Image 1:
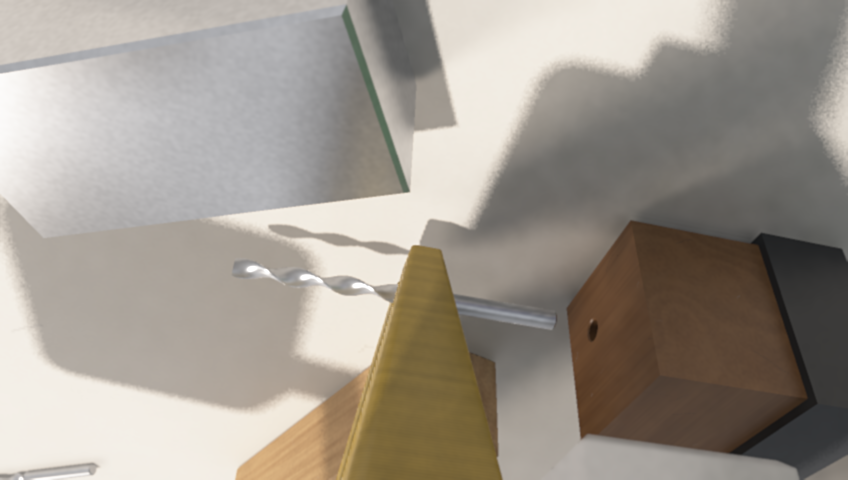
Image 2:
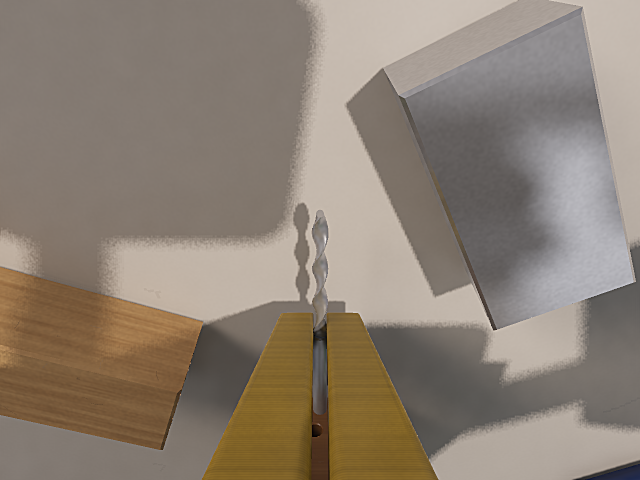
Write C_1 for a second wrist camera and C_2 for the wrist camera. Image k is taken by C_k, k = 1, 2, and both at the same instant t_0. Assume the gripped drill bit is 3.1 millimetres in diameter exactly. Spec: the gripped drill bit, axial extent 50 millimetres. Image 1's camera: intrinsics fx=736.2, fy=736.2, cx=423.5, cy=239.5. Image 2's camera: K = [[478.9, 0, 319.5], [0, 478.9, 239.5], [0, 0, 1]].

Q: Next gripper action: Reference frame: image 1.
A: Shift the gripped drill bit 1.1 mm away from the viewer. Then guide it straight in.
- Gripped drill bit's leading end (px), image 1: (554, 320)
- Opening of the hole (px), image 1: (592, 330)
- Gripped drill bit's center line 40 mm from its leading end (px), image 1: (300, 278)
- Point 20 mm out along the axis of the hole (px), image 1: (473, 310)
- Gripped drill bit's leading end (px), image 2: (319, 410)
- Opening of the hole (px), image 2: (314, 429)
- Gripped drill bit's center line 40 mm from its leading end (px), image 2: (319, 261)
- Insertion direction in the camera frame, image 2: [0.00, 0.86, 0.51]
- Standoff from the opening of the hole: 7.1 mm
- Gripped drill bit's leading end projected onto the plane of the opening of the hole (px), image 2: (319, 430)
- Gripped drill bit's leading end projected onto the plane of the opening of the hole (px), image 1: (595, 327)
